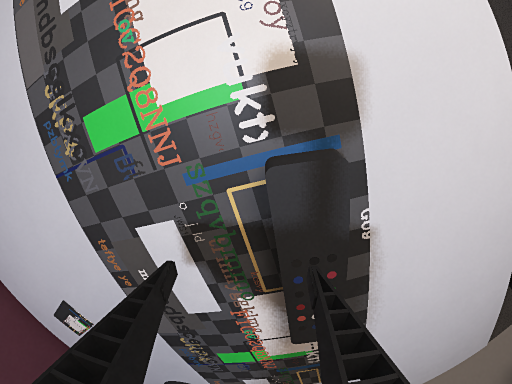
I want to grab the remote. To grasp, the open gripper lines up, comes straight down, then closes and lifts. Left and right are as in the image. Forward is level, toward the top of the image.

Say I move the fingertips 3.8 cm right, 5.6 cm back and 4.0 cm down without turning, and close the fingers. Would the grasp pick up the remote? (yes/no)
no

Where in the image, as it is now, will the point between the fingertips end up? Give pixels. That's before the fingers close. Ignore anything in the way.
(296, 289)
